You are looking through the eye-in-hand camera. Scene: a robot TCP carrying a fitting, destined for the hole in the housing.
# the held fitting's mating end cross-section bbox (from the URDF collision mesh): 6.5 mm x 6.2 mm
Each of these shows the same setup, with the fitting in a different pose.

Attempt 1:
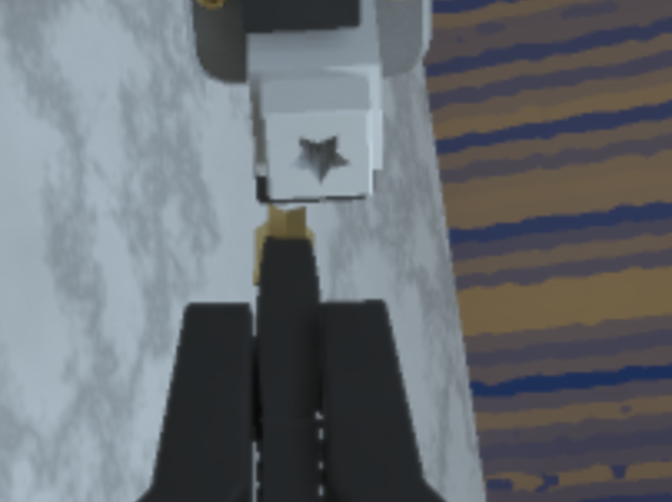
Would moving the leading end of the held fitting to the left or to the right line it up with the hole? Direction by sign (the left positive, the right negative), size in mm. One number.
-3.9
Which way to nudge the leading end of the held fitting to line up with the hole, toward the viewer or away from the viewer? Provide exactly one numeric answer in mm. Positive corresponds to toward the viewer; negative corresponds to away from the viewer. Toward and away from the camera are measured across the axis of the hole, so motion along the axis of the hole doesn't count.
-0.3
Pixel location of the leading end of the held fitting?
(284, 223)
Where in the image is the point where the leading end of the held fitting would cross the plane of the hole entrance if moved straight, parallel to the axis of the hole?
(284, 156)

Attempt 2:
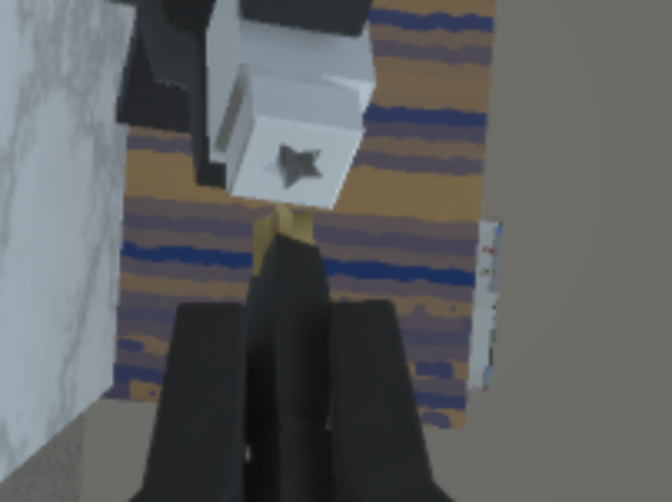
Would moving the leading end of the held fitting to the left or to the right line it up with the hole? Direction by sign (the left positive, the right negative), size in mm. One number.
-1.5
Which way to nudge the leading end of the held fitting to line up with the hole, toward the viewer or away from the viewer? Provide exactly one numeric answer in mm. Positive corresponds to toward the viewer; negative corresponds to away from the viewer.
+2.9
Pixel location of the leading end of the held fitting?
(284, 223)
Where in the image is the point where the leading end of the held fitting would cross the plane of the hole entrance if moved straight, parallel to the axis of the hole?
(281, 185)

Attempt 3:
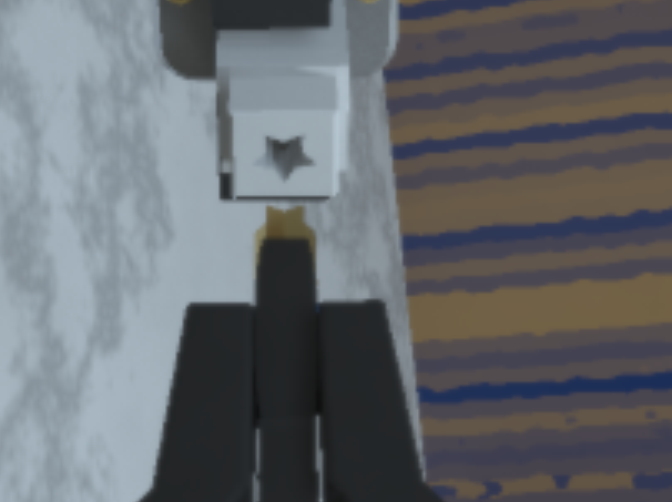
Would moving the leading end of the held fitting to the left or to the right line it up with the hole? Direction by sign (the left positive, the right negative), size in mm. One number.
0.0
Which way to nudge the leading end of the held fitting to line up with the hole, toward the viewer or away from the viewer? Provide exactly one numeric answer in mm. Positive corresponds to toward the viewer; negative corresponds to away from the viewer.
0.0
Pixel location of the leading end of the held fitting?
(284, 223)
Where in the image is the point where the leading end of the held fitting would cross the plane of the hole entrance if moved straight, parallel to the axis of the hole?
(283, 156)

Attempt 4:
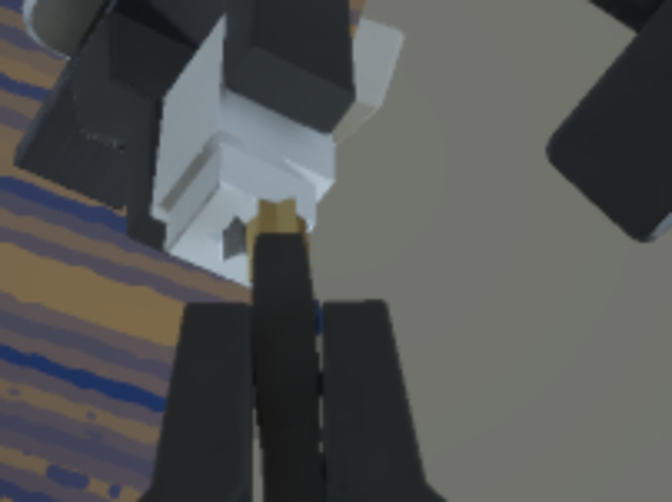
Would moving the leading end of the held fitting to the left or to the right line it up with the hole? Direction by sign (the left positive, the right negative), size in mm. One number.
+3.9
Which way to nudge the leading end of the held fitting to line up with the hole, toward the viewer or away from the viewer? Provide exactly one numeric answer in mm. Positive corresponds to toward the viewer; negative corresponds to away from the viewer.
-6.5
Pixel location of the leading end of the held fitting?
(276, 214)
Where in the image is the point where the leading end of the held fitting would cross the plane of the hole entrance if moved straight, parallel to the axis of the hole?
(276, 198)
